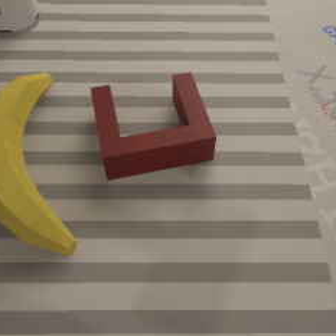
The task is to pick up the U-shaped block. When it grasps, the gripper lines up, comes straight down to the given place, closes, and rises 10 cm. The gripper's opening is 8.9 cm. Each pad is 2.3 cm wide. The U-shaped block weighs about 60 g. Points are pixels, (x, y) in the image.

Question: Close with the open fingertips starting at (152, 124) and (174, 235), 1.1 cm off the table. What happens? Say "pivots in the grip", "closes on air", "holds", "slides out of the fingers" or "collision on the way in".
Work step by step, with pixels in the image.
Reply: Way in: clear.
The fingers overlap it by 1.5 cm from their tips.
Width at the pads: 1.4 cm
Once gripped, the pads press on it head-on.
Weight: about 60 g
Center of mass: (153, 130), 1.9 cm horizontally from the middle of where it's gripped
The pads can hold that.
Answer: holds
